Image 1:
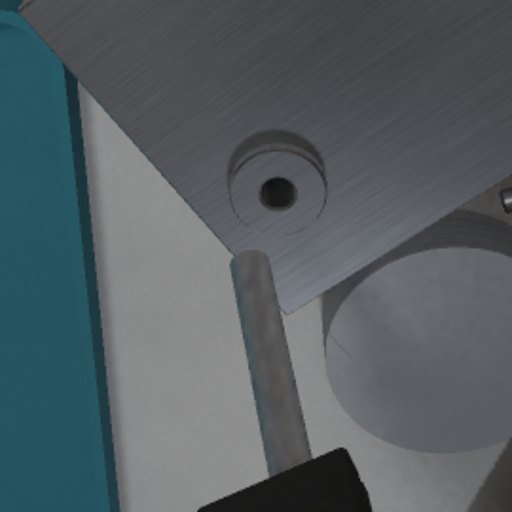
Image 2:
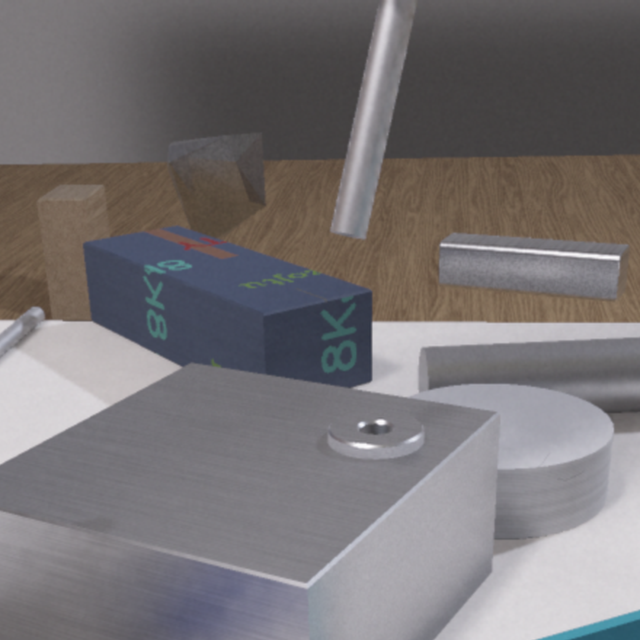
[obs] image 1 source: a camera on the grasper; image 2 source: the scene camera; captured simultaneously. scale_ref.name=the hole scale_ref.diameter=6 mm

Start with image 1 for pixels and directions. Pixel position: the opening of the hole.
x=278, y=194
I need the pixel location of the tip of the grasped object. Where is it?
x=249, y=263
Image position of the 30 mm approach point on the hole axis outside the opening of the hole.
x=279, y=285
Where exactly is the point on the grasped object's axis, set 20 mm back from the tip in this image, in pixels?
x=272, y=379
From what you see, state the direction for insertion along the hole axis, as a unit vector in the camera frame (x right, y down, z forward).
[0.04, -0.43, 0.90]
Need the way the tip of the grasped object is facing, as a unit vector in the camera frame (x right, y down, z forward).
[-0.13, -0.70, 0.70]
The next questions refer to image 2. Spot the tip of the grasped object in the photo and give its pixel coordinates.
x=347, y=235
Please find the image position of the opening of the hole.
x=375, y=427
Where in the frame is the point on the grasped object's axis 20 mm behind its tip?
x=375, y=105
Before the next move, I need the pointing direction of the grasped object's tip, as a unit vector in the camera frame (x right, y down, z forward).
[-0.21, 0.96, 0.19]
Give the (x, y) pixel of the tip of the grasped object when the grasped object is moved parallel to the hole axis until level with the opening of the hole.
x=349, y=443
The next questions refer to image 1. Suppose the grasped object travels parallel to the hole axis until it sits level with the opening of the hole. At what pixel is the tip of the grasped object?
x=252, y=156
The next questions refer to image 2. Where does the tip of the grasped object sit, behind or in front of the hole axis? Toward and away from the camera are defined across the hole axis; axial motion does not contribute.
in front
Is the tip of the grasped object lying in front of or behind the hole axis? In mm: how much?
7.1 mm in front
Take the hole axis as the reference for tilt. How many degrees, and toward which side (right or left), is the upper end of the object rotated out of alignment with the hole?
13° to the right
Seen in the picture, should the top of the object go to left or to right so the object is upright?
left
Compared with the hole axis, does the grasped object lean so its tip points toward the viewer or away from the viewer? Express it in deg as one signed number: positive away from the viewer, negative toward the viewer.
-18
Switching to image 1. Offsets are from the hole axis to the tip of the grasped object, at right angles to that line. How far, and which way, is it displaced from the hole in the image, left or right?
4.4 mm left
